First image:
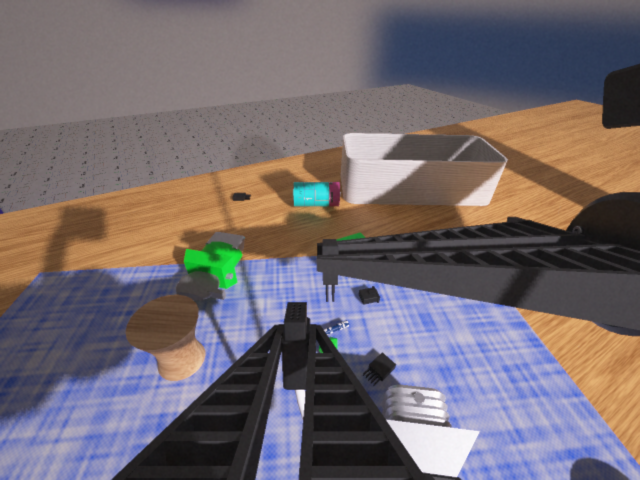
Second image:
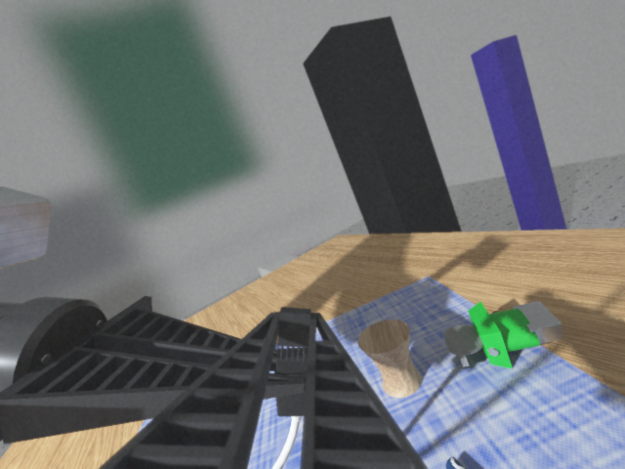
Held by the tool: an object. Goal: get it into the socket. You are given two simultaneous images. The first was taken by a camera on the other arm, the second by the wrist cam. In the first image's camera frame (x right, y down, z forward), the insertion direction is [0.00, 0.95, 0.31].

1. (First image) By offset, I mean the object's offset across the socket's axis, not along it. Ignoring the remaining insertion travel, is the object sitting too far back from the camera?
Yes.

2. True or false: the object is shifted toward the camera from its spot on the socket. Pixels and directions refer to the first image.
False
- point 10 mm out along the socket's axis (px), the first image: (295, 290)

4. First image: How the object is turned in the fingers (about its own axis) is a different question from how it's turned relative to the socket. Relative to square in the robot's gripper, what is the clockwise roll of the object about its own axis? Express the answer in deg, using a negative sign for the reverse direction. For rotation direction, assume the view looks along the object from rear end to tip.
0
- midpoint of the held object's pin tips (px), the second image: (292, 358)

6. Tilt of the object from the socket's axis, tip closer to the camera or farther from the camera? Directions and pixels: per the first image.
closer

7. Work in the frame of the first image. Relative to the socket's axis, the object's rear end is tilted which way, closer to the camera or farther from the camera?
farther
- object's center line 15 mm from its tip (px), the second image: (294, 328)
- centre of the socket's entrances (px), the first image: (295, 311)
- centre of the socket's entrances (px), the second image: (292, 352)
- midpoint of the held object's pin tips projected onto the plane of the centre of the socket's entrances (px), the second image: (293, 370)
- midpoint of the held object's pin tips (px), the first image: (329, 296)

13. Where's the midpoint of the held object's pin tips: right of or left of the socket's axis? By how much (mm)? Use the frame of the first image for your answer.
14.5 mm right

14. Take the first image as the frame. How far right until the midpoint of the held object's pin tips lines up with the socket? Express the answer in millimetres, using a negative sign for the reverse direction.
-14.5
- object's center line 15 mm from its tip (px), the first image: (329, 262)
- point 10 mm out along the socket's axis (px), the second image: (291, 334)
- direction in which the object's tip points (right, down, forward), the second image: [-0.07, 0.98, 0.18]
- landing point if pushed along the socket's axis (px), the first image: (329, 309)

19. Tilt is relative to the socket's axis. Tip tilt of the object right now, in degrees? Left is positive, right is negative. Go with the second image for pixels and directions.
+7°
